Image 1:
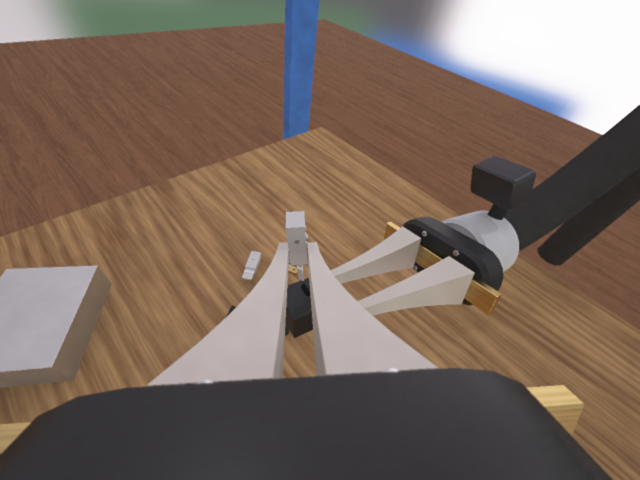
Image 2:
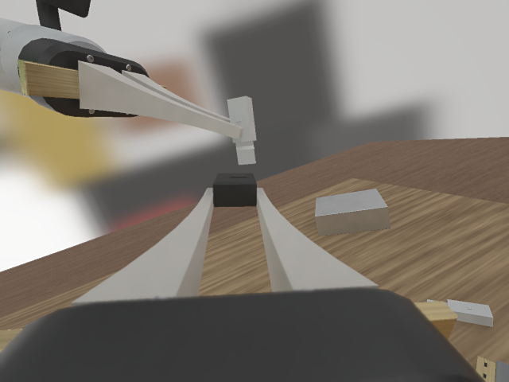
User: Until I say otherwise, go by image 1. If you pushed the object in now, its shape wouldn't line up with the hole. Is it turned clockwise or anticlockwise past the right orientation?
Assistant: It's turned clockwise past it.
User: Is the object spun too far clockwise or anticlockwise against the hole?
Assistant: clockwise
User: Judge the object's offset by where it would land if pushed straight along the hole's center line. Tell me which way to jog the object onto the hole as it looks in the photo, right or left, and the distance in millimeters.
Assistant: Right, 3 millimeters
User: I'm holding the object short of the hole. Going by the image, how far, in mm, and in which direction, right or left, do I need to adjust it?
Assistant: 3 mm, right
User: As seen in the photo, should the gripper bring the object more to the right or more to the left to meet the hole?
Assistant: It should bring it more to the right.
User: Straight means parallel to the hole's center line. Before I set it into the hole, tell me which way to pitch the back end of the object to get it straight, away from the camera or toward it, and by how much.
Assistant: Away from the camera by 9°
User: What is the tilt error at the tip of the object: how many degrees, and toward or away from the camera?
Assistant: 9° away from the camera
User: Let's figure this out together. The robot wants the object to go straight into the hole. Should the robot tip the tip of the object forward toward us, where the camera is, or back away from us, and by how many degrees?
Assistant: Forward toward us, 9 degrees.
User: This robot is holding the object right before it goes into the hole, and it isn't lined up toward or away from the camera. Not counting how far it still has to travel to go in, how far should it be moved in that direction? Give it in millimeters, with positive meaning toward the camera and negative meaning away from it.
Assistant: +6 mm
